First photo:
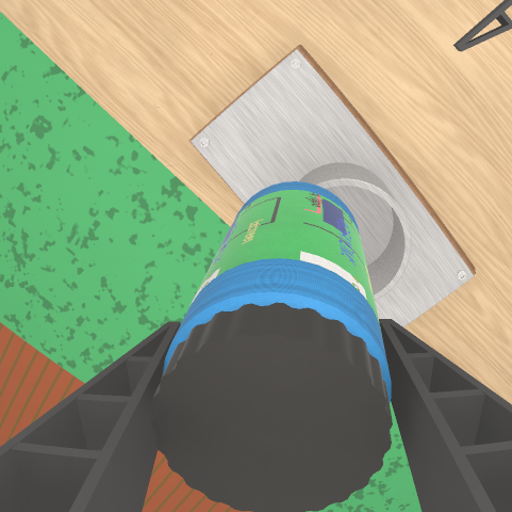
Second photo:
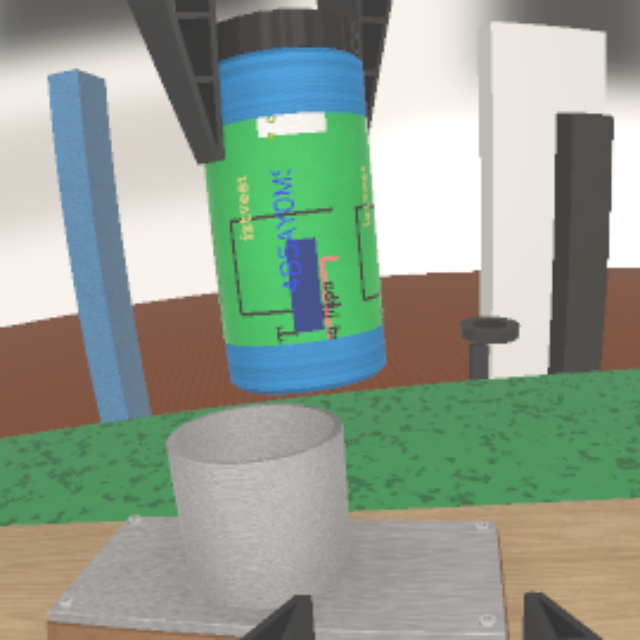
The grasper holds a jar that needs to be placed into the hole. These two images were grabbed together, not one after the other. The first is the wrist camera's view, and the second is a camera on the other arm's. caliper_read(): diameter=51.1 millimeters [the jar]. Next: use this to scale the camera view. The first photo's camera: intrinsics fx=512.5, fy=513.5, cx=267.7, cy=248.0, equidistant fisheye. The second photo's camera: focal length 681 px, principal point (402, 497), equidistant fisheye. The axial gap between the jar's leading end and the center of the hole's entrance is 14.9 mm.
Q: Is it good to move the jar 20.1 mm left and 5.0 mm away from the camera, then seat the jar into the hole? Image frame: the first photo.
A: No. That move goes the wrong way. Swing the jar's back end 3 degrees towards the camera, pivoting on its leading end. Move the jar 20.1 mm right and 5.0 mm away from the camera. Then guide it straight in.
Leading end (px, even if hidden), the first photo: (295, 243)
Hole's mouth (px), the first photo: (344, 246)
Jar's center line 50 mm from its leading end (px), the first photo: (288, 299)
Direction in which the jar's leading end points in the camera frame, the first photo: [0.09, -0.35, 0.93]
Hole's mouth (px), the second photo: (254, 430)
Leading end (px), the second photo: (309, 374)
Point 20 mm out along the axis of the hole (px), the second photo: (247, 370)
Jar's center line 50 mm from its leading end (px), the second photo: (292, 221)
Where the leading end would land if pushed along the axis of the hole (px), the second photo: (312, 417)
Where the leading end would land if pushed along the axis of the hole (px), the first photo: (297, 233)
